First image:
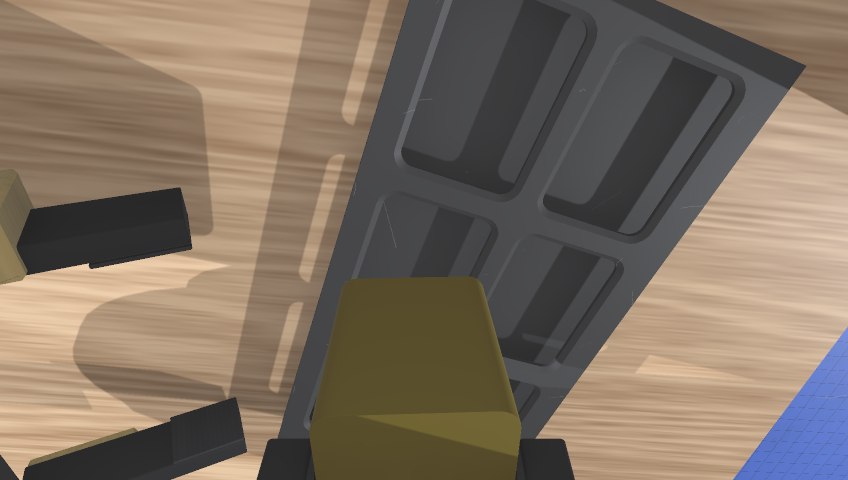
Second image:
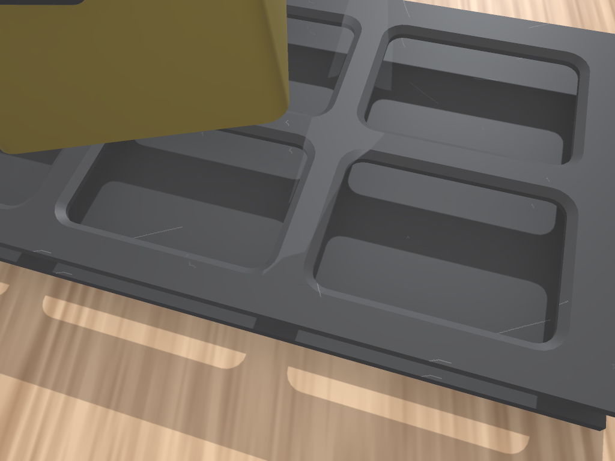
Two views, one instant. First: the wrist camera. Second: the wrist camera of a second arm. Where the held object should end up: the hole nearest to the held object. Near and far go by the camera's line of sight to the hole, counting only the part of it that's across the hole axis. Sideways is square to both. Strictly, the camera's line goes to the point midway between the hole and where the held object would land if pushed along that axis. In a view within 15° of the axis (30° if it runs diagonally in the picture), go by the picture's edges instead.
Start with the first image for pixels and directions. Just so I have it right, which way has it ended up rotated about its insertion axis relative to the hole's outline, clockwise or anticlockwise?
Anticlockwise
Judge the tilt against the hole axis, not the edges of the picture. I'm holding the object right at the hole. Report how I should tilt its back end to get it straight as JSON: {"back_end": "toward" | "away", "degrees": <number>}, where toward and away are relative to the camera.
{"back_end": "away", "degrees": 5}
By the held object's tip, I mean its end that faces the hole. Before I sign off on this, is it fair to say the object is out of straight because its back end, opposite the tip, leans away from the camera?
No
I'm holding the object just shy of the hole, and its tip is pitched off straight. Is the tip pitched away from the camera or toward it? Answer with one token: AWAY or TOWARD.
AWAY
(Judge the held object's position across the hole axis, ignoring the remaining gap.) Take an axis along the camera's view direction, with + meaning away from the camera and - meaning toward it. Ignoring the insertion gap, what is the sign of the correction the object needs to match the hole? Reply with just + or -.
-
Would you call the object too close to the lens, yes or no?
No
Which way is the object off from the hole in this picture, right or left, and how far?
Left, 0.7 mm
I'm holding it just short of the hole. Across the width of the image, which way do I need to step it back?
To the right.
